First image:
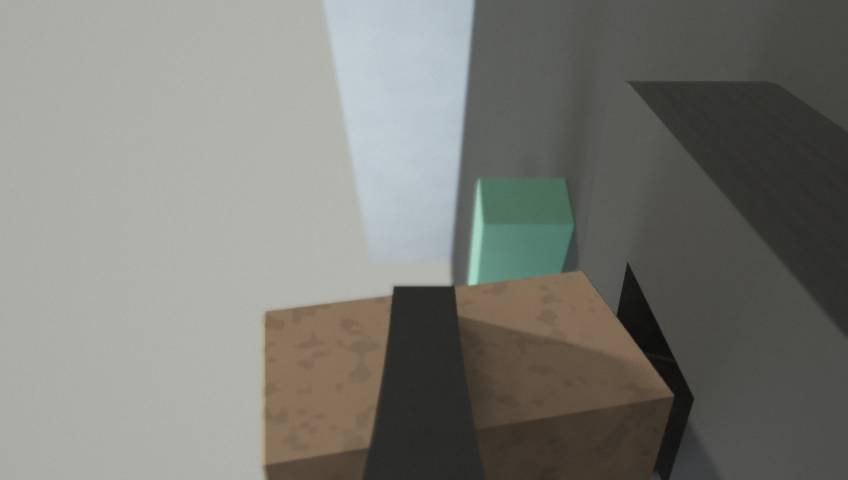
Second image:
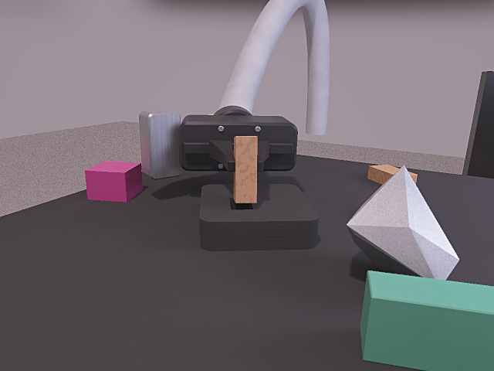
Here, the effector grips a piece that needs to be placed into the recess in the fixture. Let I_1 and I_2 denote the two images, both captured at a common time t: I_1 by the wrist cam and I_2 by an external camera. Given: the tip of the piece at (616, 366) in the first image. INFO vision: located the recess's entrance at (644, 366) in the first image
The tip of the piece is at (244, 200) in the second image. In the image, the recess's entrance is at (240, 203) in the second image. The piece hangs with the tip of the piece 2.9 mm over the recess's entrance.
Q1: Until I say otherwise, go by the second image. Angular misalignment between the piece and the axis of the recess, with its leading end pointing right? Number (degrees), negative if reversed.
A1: 1

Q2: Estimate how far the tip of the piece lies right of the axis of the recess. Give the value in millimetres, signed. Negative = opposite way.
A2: 2.9

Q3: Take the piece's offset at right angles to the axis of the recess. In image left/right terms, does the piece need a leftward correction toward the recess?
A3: Yes

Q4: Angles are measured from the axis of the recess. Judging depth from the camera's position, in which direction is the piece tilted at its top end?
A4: Away from the camera's position

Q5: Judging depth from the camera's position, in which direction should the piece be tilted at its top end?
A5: Toward the camera's position

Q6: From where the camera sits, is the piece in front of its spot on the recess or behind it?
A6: in front
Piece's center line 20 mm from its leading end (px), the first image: (485, 387)
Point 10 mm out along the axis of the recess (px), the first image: (574, 366)
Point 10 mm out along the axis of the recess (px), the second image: (241, 191)
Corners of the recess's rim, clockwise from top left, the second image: (229, 197), (249, 197), (253, 209), (231, 209)
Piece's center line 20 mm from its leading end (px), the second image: (244, 175)
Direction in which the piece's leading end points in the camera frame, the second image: [-0.01, 1.00, 0.09]
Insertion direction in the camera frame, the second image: [-0.03, 0.96, 0.29]
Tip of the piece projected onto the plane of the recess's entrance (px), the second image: (244, 204)
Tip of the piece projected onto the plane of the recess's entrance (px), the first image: (635, 366)
